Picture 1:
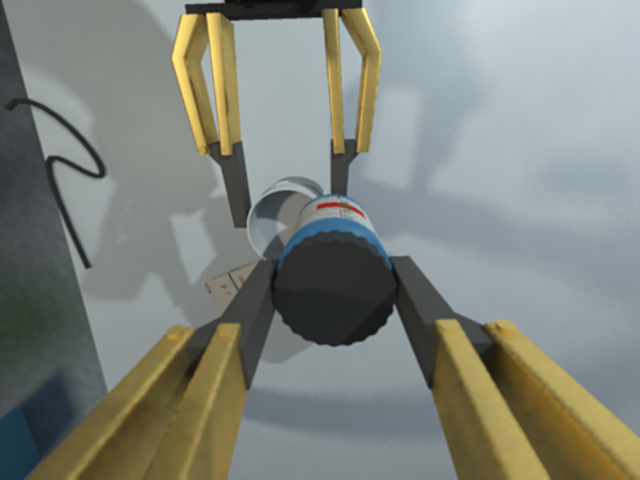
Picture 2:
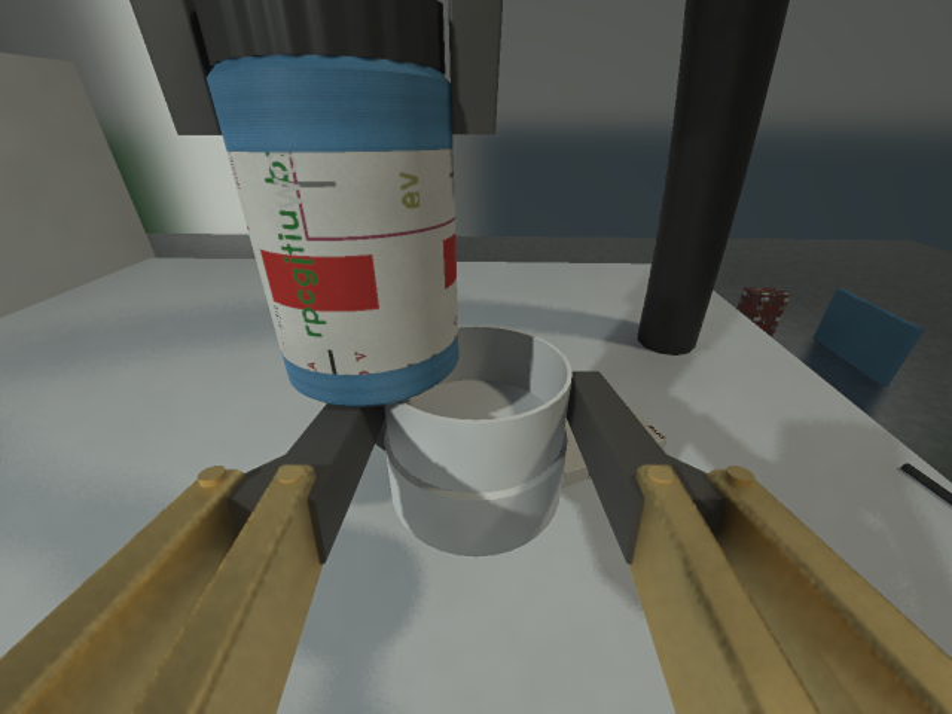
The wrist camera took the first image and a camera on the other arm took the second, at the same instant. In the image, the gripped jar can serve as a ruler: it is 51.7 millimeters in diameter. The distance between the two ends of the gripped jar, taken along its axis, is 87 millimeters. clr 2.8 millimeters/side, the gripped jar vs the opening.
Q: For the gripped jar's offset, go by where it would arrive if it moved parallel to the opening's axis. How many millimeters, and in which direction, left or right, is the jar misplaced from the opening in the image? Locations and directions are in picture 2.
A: 31 mm, left

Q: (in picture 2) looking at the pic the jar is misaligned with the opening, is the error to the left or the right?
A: to the left
